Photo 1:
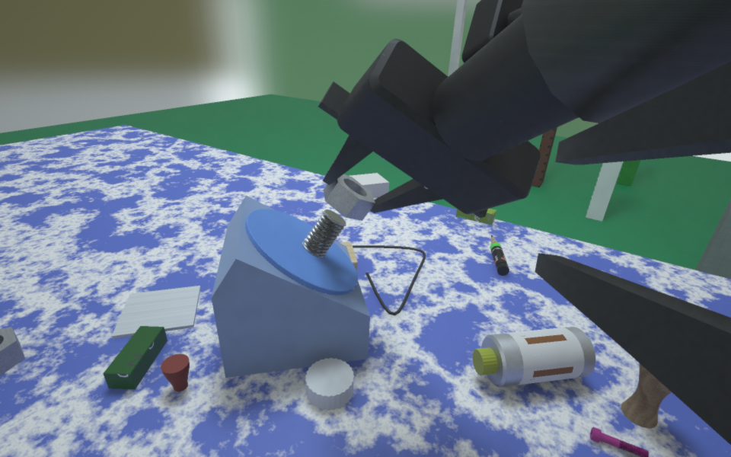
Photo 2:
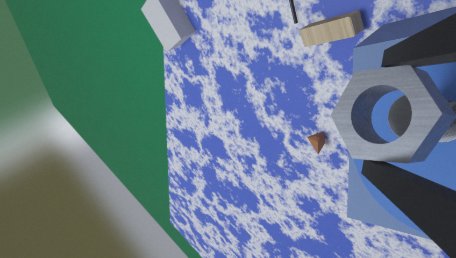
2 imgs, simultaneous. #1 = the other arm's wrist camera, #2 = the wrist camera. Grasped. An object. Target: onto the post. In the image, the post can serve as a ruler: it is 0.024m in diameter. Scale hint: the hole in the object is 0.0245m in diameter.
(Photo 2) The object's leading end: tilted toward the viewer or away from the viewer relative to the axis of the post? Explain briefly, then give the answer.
If it were straight, the object would be seen about 25° from end-on
It's seen about 20° from end-on
Its tail end leans 25 - 20 = 5° toward the viewer, so its leading end points away from the viewer
So: Away
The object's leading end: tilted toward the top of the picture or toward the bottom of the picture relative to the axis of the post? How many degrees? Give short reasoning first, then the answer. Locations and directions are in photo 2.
Leading end at (398, 116)
20 mm back along its center line: (379, 114)
If it were straight, that would be at (375, 113)
The difference has a component of 0.2 px toward the bottom of the picture
At about 2.41 px/mm, that's 0.2 / 2.41 = 0.1 mm
Its tail end leans asin(0.1 / 20) = 0° that way
So: 0°
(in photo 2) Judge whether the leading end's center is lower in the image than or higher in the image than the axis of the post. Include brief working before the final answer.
Leading end at (398, 116), post at (411, 116)
Gap along the axis ≈ 12.2 mm
Pushed straight on, it lands at (410, 118)
Its miss has a component of 2.0 px toward the bottom of the picture
Scale that way ≈ 2.1 px/mm
Offset = 2.0 / 2.1 = 1.0 mm
So: Lower
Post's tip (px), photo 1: (335, 216)
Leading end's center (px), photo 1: (342, 205)
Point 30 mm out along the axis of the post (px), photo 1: (354, 189)
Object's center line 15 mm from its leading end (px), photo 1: (351, 192)
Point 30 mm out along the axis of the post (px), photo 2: (379, 112)
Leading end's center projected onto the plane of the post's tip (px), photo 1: (334, 216)
